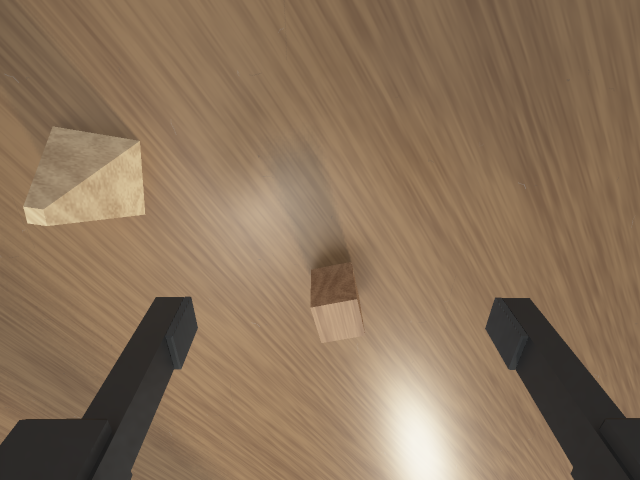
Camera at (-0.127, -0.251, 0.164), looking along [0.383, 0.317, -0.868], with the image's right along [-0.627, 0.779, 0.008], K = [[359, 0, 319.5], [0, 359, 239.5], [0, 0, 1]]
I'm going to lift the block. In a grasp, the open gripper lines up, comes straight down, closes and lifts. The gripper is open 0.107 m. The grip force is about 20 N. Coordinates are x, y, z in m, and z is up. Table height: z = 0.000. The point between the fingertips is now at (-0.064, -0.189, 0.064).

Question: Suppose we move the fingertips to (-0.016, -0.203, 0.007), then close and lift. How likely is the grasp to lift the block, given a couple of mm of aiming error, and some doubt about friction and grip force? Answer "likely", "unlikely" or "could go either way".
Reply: could go either way
